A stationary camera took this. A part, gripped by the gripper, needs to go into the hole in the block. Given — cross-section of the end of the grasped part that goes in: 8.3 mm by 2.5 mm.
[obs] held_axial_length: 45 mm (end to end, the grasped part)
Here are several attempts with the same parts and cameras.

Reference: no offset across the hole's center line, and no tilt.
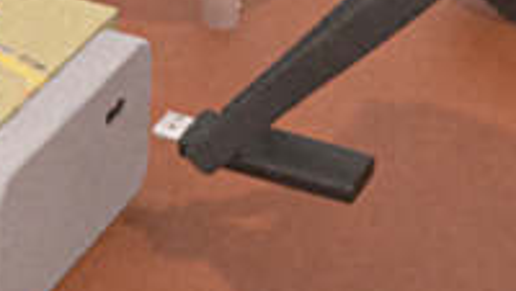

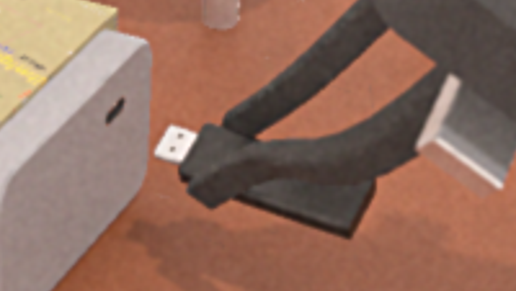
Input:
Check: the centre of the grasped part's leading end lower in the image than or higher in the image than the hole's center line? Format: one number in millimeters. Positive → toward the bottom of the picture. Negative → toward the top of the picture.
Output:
3.4
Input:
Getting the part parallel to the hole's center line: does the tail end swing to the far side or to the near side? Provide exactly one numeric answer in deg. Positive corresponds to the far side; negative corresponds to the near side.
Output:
1
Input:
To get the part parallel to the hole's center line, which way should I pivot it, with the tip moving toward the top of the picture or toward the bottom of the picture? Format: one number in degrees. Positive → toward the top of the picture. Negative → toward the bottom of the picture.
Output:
-3
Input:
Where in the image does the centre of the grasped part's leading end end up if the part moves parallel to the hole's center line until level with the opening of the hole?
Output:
(105, 124)
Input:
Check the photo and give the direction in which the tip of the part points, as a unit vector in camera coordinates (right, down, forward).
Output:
[-0.86, -0.30, 0.40]

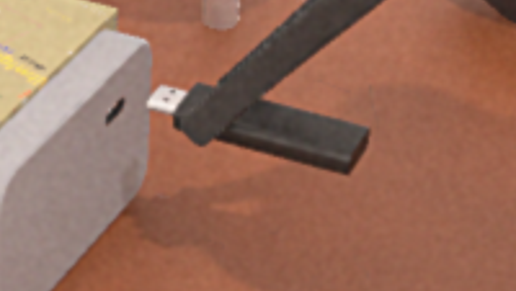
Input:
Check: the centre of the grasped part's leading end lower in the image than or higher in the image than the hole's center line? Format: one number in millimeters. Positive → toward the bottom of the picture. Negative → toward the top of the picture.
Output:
-5.0
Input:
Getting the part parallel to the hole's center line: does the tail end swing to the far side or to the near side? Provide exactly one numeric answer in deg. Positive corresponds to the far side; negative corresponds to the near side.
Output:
-3
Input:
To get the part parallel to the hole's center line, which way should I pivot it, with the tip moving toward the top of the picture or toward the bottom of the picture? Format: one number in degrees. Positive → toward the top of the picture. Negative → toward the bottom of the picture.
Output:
0
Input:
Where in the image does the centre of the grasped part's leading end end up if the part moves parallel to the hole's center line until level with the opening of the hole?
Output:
(118, 87)
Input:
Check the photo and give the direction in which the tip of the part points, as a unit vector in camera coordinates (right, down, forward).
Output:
[-0.91, -0.25, 0.34]

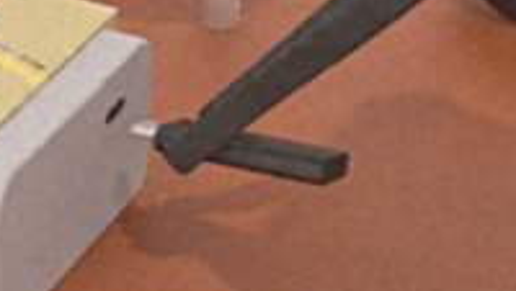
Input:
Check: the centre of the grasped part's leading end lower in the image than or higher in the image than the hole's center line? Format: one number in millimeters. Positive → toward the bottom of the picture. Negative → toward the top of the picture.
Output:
2.2
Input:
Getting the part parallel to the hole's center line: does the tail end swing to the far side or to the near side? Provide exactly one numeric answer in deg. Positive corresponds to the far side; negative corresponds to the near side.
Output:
6
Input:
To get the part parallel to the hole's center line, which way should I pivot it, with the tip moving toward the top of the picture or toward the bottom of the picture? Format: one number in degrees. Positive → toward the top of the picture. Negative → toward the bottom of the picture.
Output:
4
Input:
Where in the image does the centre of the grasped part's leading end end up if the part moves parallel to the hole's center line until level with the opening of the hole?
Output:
(114, 121)
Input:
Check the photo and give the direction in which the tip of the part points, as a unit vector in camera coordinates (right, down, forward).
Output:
[-0.86, -0.18, 0.48]

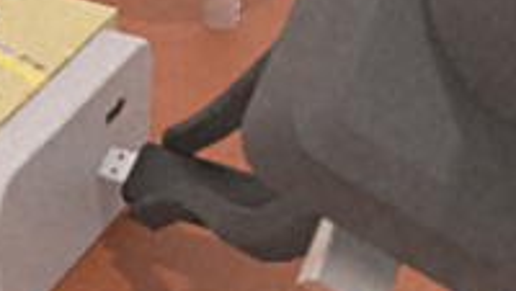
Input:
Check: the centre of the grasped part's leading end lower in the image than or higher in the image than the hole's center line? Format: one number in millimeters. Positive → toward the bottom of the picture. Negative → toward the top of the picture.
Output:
11.1
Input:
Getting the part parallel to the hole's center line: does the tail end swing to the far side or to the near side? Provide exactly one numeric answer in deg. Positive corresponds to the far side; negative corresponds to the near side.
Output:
1
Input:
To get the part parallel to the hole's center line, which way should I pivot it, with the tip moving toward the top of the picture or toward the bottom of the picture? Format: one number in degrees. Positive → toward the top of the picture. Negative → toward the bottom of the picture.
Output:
-1
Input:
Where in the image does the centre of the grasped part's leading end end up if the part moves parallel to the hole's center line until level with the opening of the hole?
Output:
(104, 162)
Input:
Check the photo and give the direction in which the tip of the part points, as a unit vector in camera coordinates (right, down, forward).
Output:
[-0.87, -0.26, 0.41]

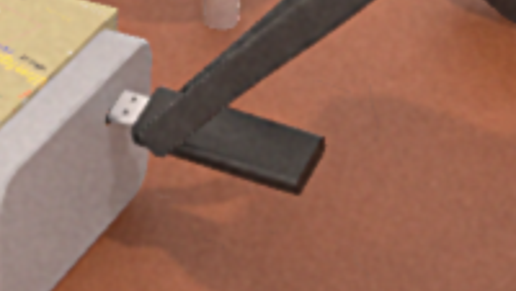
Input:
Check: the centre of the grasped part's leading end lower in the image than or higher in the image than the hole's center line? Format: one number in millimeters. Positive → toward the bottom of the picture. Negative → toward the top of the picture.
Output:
-1.3
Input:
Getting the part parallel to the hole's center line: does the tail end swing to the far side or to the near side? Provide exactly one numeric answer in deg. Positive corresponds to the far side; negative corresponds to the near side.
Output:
2
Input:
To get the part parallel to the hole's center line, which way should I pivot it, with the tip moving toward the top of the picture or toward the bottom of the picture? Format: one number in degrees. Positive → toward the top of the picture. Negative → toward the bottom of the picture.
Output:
-2
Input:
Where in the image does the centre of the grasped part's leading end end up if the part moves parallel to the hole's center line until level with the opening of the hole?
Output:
(115, 104)
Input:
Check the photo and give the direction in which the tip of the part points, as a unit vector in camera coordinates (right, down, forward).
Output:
[-0.86, -0.28, 0.43]
